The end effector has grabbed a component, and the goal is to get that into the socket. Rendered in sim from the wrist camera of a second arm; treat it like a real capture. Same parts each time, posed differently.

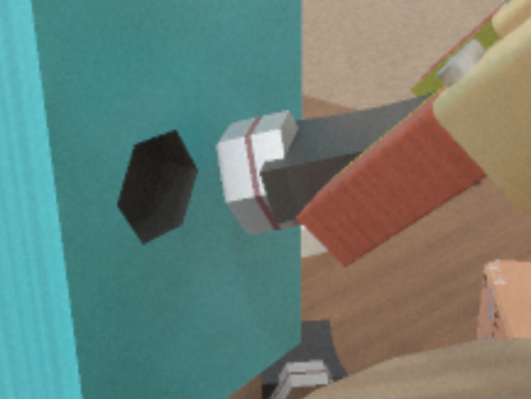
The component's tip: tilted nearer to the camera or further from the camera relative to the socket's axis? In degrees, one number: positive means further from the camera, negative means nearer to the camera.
-15

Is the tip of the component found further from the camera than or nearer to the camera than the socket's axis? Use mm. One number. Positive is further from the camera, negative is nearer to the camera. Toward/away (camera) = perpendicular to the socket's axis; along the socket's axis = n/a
9

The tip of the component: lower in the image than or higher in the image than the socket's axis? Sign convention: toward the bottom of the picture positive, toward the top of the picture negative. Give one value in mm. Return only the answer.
-4

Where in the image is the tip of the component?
(237, 179)

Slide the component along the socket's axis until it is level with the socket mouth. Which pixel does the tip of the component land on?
(200, 170)

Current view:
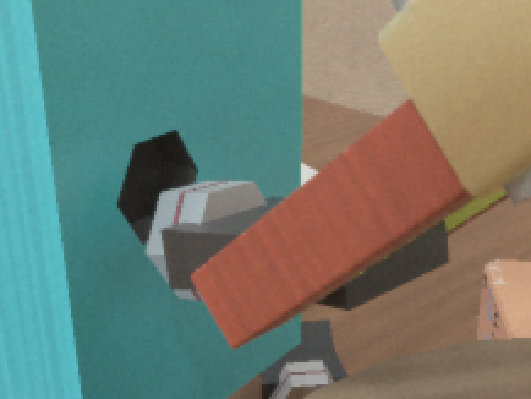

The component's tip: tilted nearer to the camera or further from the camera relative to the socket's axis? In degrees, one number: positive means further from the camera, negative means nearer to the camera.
11

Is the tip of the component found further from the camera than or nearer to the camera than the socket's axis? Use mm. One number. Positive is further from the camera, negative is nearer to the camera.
-1

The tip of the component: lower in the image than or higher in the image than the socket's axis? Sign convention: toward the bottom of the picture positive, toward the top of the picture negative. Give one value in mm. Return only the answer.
6

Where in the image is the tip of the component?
(190, 238)

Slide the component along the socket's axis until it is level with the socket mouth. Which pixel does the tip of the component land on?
(145, 225)

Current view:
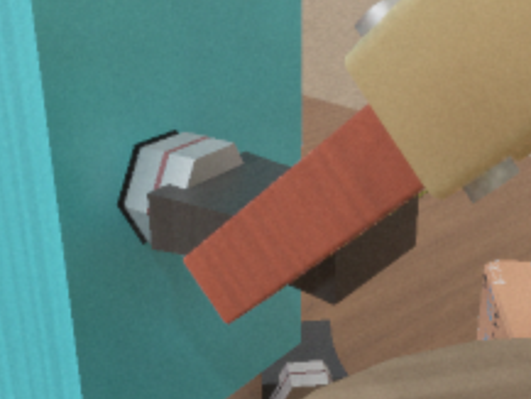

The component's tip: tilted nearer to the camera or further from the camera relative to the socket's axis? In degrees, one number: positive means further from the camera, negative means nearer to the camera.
0

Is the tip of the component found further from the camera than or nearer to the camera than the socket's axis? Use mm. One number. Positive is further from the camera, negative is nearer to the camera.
0

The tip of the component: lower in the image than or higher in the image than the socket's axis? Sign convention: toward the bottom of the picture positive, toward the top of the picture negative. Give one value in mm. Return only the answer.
0

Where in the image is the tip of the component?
(164, 187)

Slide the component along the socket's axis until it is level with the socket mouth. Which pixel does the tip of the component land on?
(159, 186)

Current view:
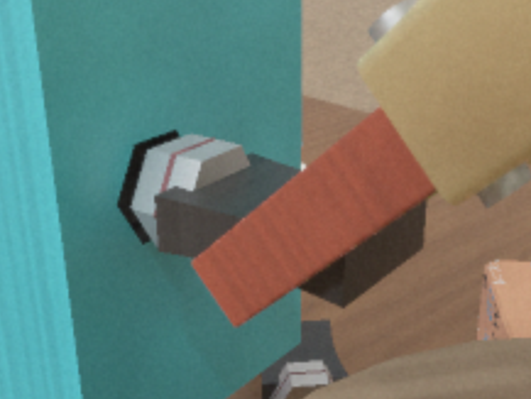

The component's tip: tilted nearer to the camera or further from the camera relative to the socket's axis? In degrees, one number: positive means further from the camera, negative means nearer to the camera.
0

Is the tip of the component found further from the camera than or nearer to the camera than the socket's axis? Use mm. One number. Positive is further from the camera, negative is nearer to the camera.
0

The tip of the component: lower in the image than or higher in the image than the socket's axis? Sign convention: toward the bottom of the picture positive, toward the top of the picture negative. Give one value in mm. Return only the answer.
0

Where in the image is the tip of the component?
(170, 189)

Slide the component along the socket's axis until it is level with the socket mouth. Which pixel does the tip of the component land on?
(159, 186)

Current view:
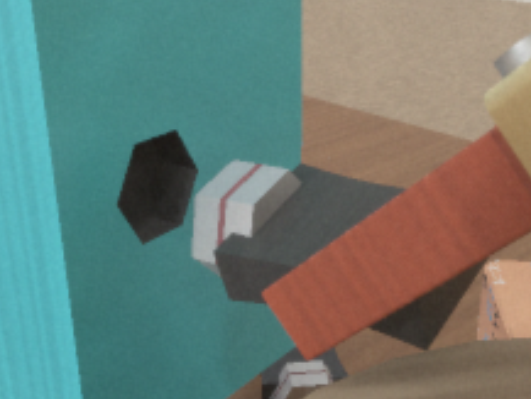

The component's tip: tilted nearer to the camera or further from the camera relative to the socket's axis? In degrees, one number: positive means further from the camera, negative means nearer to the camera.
1

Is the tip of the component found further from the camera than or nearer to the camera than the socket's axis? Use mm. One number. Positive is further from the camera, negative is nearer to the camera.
0

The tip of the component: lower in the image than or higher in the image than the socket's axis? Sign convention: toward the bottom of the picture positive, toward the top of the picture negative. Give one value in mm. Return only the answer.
2

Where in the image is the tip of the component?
(226, 220)

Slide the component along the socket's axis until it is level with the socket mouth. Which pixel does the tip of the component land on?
(157, 201)

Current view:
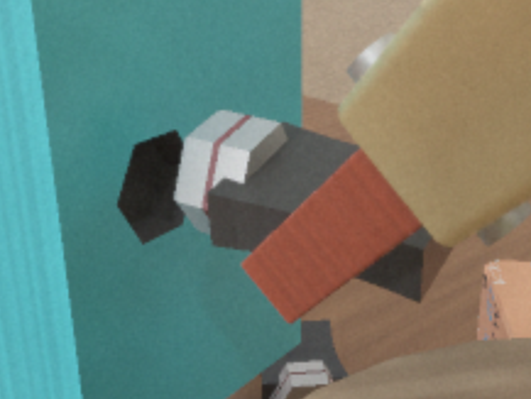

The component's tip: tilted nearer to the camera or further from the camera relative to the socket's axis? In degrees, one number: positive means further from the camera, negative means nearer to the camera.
-9

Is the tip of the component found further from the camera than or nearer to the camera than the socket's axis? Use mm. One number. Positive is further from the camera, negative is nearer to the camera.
-2

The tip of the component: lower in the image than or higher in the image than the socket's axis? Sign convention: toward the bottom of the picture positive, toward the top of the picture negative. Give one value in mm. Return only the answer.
-4

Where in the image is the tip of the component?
(205, 170)

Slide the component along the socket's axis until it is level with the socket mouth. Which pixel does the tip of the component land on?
(157, 158)

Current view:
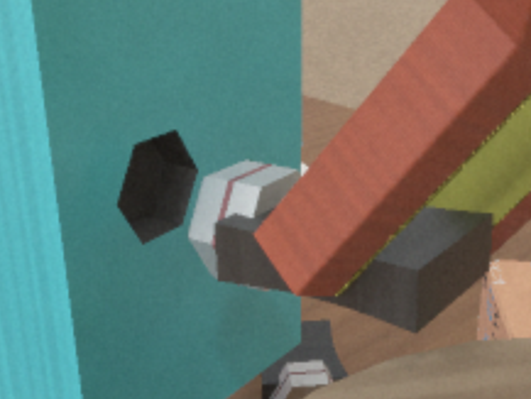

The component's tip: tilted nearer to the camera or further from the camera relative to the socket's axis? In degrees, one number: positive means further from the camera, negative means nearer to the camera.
1

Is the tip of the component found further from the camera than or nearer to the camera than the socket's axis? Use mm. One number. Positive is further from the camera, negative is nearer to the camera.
1

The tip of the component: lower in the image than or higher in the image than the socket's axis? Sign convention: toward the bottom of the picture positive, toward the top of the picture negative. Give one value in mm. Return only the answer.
2

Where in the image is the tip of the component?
(225, 218)

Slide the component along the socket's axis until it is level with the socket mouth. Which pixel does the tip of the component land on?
(161, 200)

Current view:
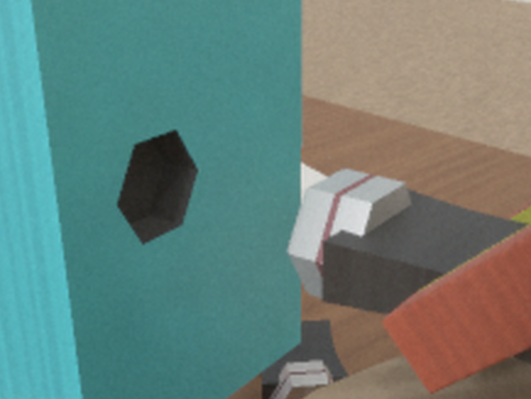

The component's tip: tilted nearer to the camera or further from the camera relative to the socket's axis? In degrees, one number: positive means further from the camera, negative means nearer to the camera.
0

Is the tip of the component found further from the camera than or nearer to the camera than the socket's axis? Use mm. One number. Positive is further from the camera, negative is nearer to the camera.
0

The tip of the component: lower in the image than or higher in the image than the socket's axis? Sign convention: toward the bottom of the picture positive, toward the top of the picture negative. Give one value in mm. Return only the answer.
0

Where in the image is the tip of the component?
(322, 230)

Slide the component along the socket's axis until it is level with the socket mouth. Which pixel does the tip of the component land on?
(159, 186)
